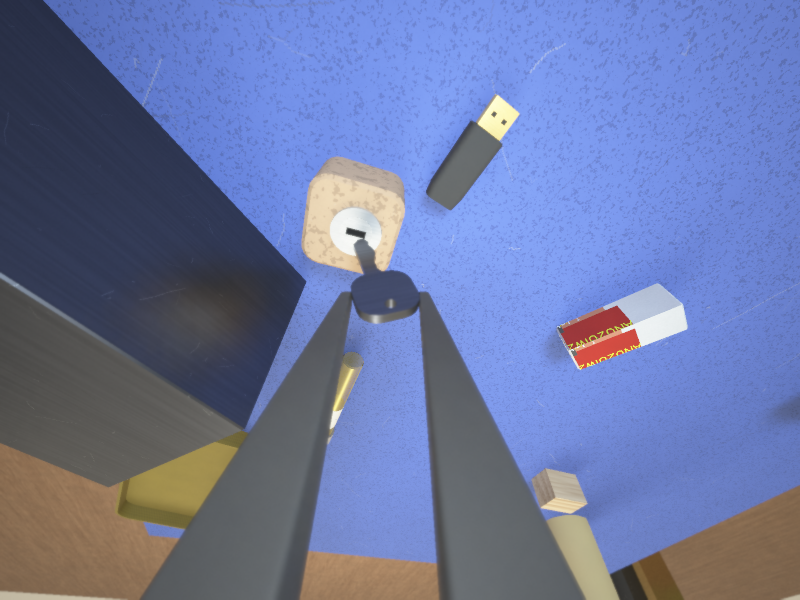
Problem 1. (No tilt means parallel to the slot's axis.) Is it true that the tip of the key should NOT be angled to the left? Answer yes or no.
yes

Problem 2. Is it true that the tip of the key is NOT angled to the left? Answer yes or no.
no

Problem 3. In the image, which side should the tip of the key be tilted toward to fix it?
Right

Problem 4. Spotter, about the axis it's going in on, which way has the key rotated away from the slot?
Counterclockwise

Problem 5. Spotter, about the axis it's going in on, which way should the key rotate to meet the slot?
Clockwise

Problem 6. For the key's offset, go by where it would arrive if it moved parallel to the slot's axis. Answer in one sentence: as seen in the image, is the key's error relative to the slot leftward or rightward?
Its error is rightward.

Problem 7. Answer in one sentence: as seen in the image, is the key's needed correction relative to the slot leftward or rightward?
Its needed correction is leftward.

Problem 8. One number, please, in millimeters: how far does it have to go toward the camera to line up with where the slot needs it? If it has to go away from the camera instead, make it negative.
+2.3 mm
